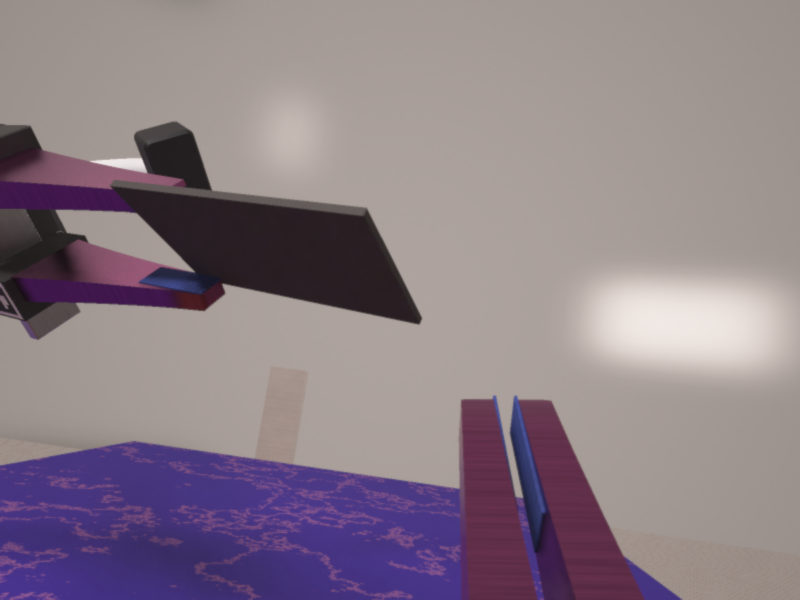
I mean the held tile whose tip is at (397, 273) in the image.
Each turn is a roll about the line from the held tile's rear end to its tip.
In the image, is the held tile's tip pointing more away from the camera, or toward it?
toward
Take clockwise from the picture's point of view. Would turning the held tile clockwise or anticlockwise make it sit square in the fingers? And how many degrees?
23° clockwise
